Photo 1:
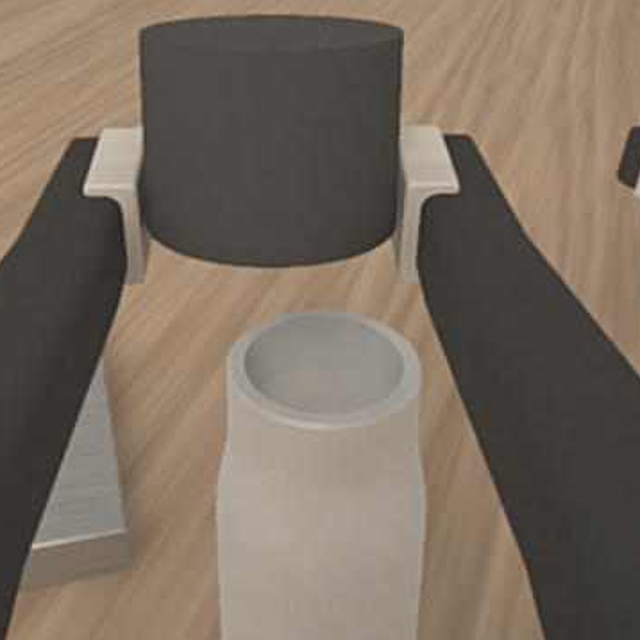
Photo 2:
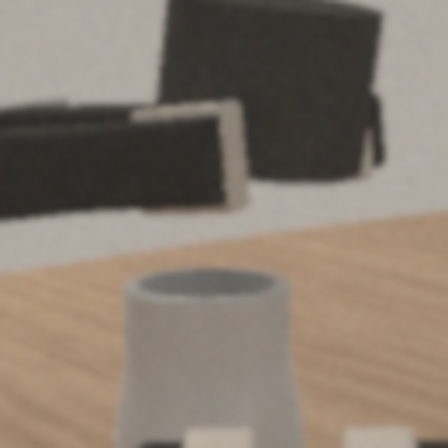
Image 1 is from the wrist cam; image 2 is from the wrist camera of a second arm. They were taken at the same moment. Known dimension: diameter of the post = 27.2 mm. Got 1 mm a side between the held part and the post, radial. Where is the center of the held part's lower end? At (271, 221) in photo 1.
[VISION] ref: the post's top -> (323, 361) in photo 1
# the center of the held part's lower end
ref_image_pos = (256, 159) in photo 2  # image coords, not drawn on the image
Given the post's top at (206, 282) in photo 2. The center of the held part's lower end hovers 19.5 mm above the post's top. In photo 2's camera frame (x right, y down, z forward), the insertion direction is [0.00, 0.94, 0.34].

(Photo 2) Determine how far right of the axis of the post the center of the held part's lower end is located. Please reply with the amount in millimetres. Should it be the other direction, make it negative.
8.1

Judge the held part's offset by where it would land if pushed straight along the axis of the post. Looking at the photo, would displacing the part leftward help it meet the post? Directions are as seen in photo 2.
Yes

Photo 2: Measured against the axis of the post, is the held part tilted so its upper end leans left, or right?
Right

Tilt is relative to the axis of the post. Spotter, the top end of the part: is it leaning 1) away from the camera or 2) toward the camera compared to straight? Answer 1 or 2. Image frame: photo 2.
2

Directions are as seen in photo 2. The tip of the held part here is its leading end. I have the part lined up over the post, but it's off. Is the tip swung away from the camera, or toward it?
Away from the camera.

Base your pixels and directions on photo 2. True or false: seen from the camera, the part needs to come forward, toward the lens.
True

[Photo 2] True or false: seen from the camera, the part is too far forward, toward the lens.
False
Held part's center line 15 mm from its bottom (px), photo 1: (271, 114)
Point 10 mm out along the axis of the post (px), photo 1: (324, 300)
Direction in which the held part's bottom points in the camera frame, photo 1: [0.00, 0.96, 0.27]
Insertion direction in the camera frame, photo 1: [0.01, 0.91, 0.41]
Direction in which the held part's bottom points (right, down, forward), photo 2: [-0.12, 0.90, 0.42]
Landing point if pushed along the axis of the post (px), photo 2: (257, 277)
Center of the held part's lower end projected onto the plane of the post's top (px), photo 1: (271, 340)

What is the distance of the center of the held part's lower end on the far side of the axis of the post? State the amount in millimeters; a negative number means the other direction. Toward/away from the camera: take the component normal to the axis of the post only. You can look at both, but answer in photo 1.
4.8

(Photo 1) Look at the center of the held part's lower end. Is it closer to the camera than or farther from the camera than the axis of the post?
Farther
